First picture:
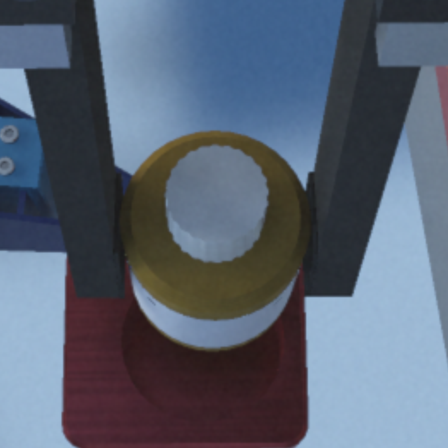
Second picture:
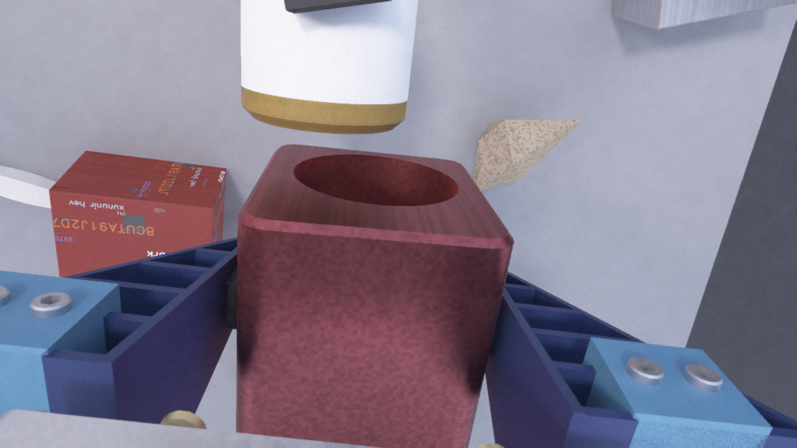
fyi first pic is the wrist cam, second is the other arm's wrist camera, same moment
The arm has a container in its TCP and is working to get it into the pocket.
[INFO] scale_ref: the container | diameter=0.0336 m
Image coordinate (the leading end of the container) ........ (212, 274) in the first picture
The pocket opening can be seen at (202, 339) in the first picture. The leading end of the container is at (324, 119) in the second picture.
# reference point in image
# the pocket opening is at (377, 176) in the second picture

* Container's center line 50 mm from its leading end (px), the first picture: (216, 196)
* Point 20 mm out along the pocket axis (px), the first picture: (200, 322)
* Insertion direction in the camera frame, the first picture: [0.03, 0.23, 0.97]
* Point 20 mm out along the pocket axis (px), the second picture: (387, 82)
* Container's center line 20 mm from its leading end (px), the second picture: (330, 17)
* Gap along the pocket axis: 10.7 mm
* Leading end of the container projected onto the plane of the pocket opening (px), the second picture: (321, 168)
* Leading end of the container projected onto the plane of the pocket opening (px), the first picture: (212, 285)
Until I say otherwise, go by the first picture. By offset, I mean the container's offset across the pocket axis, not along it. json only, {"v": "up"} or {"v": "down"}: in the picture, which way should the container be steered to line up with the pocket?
{"v": "down"}
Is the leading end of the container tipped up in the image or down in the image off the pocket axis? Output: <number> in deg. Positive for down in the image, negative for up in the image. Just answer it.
1
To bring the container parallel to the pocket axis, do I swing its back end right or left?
Left
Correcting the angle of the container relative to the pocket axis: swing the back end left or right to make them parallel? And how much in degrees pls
Left, 2°
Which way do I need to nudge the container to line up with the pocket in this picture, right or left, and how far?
Left, 2.2 mm
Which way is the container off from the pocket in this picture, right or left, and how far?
Right, 2.2 mm
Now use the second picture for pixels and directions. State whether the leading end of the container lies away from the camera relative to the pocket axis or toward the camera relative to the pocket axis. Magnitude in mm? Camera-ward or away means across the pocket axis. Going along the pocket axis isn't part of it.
Away, 2.1 mm
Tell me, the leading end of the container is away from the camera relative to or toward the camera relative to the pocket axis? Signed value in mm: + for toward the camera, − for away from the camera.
-2.1
